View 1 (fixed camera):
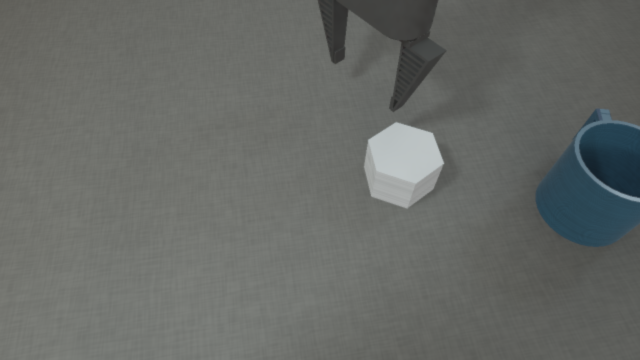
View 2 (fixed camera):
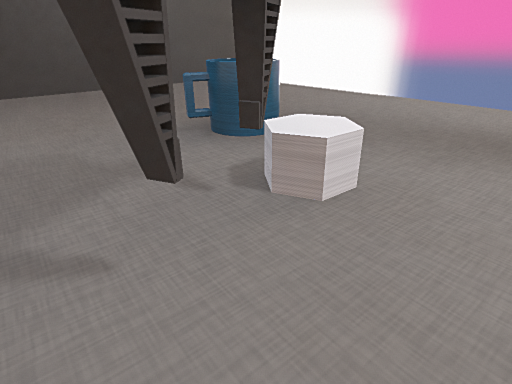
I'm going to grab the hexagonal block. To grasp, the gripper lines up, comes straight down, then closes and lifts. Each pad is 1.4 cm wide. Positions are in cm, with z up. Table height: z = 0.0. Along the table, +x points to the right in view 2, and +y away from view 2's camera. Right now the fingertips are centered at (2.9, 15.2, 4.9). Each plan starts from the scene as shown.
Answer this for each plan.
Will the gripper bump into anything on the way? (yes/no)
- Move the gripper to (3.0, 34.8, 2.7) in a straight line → yes
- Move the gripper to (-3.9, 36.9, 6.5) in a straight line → yes
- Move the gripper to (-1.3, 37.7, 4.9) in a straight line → yes
